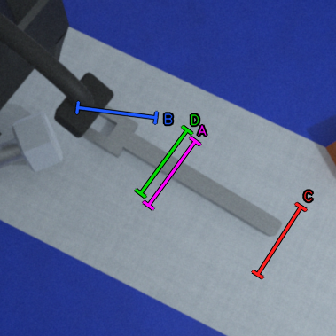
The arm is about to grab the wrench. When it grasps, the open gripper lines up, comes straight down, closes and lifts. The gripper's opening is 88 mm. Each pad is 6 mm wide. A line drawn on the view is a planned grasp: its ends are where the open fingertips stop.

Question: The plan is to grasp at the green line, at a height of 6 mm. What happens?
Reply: It's held firmly, and lifts cleanly.
